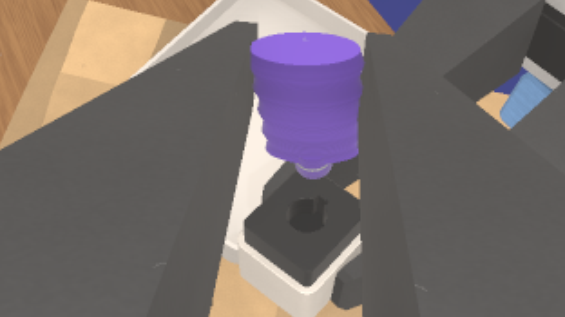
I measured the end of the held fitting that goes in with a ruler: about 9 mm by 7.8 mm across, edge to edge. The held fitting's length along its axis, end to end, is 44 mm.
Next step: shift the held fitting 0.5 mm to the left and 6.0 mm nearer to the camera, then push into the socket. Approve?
Not yet. Tilt the held fitting's tail end 4° to the right and 11° further from the camera, pivoting on its leading end. Twist it 37° clockwise, as seen from its tail end. Then make that move, and slide it straight in.
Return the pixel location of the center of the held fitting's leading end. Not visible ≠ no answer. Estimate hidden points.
(313, 162)
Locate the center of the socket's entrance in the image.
(306, 215)
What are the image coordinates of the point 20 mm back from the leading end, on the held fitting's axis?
(310, 118)
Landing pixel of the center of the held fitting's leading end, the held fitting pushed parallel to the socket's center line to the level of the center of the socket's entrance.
(311, 191)
